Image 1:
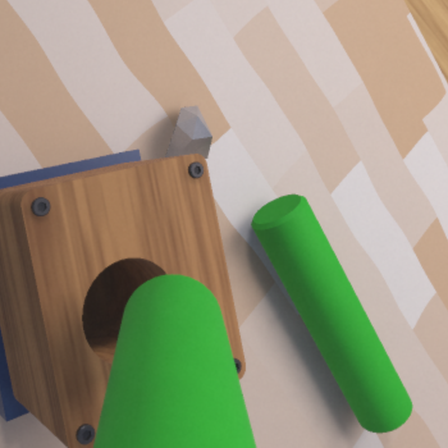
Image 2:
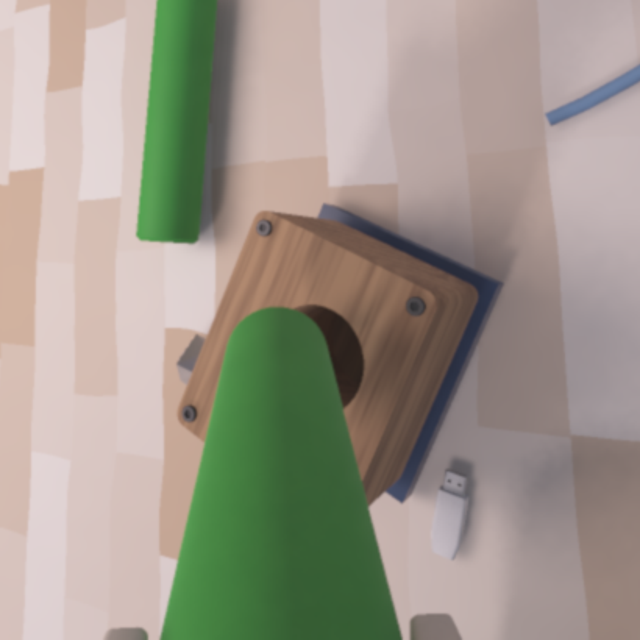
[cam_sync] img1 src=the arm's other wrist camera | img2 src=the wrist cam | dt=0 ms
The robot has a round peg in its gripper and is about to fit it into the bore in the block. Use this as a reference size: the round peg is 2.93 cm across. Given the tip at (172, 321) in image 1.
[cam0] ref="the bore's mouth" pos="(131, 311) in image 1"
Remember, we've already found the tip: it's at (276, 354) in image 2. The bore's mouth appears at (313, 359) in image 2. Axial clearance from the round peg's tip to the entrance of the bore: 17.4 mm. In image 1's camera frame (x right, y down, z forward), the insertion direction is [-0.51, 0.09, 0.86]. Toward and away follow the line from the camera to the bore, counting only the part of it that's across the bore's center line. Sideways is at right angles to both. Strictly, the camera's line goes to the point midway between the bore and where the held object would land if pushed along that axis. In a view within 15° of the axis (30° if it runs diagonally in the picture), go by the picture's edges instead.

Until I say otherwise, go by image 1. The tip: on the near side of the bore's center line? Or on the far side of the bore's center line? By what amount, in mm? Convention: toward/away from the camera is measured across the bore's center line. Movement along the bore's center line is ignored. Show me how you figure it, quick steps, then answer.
Image 1: tip at (172, 321), bore at (131, 311)
Image 2: tip at (276, 354), bore at (313, 359)
Let g be the gap along the axis, d the offset away from image 1's camera, and s the offset downward in image 1
s ≈ -1.0 mm
In image 1 it looks 12.4 mm out along the axis: 0.48 g + 0.88 d = 12.4
In image 2 it looks -4.3 mm across the axis (down is positive): -0.98 d - 0.22 s = -4.3
Solving: g = 17.4 mm, d = 4.6 mm
Answer: far side, 4.6 mm
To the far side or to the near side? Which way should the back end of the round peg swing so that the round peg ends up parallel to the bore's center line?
far side
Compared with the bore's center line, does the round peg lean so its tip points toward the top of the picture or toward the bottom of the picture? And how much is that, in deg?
up, 18°
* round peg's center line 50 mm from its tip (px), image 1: (173, 401)
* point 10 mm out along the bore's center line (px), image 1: (146, 316)
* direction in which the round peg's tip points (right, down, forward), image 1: [0.00, -0.05, 1.00]
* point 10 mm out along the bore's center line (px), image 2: (298, 364)
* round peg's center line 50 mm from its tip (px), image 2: (277, 435)
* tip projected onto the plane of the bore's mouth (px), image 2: (303, 347)
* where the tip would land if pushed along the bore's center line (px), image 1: (144, 312)
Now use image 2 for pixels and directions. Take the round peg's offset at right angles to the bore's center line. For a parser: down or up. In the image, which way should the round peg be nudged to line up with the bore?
down
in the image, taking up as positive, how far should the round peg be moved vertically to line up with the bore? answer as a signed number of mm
-4.3 mm
